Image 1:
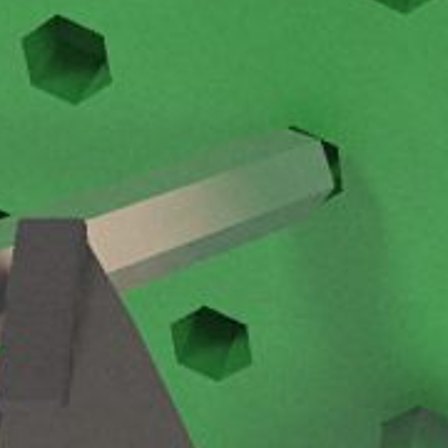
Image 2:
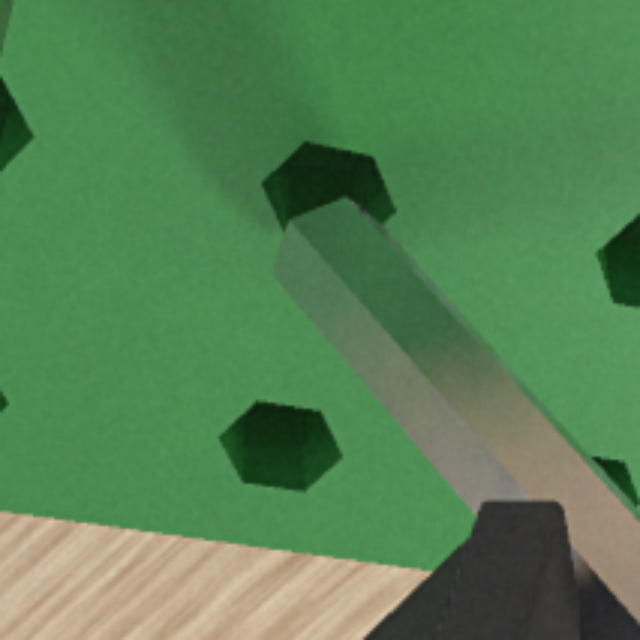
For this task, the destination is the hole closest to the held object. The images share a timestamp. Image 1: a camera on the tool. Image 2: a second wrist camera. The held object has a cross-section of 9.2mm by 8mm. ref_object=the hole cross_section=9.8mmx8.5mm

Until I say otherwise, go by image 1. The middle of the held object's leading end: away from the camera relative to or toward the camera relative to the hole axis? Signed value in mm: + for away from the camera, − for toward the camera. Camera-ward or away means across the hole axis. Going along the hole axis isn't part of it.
-2
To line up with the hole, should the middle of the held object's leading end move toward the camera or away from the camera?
Away
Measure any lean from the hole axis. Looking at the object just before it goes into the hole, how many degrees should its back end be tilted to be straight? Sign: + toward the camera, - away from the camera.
-2°
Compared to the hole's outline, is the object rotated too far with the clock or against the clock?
against
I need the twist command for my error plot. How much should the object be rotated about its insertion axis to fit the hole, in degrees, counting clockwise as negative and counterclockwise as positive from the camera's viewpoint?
-21°
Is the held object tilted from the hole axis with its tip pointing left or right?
Right
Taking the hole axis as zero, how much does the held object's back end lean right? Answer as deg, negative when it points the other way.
-29
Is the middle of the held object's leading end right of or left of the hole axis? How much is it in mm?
0 mm
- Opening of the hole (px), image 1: (298, 170)
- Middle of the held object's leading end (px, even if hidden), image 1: (299, 171)
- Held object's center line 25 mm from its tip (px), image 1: (127, 234)
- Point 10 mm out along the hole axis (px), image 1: (278, 219)
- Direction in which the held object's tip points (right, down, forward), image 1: [0.63, -0.30, 0.71]
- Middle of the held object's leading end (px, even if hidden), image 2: (324, 245)
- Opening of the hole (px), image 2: (329, 197)
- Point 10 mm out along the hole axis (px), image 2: (328, 270)
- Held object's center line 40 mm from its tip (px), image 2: (619, 583)
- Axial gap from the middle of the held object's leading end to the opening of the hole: 4 mm
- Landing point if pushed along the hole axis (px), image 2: (324, 220)
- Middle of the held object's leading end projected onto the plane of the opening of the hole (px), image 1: (306, 154)
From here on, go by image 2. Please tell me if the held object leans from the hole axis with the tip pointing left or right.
Left
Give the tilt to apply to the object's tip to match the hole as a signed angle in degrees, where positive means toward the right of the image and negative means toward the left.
+28°
